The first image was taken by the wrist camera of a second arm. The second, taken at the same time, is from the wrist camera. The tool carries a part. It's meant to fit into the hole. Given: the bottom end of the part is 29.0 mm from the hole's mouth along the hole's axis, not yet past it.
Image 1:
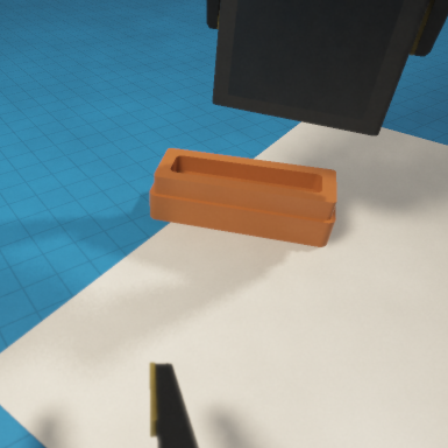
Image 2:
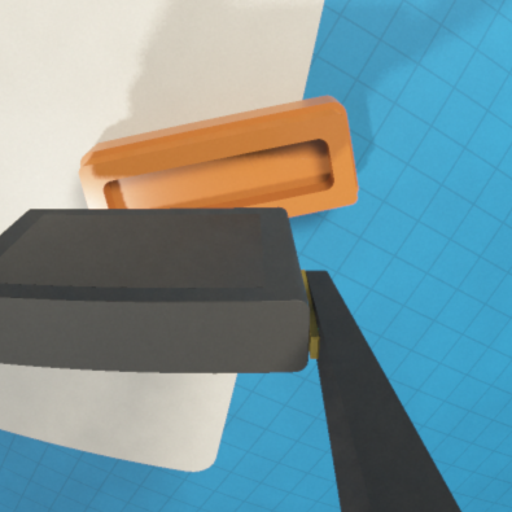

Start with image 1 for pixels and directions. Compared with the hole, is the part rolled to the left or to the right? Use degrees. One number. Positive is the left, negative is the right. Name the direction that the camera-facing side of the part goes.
11
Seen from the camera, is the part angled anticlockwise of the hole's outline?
No
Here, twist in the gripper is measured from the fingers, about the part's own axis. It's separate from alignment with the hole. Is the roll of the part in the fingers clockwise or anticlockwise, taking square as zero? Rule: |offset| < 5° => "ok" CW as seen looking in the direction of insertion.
ok
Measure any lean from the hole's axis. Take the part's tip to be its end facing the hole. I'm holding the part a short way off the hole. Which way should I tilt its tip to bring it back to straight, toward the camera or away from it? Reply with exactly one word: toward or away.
toward
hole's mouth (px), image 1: [245, 173]
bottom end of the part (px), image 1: [293, 112]
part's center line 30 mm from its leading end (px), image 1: [312, 27]
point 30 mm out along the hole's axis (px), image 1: [256, 105]
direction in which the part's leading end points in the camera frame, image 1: [0.01, 0.69, 0.72]
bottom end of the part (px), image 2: [153, 235]
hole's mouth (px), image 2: [217, 186]
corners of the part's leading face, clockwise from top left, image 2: [25, 208], [287, 206], [287, 260], [31, 259]
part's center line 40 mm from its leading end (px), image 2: [119, 314]
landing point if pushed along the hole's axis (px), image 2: [168, 196]
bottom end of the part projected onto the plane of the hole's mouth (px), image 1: [278, 177]
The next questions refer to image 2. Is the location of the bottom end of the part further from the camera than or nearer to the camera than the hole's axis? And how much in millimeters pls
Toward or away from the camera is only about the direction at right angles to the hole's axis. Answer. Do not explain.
further, 7.1 mm
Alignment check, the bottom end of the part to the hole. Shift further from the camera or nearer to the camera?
nearer
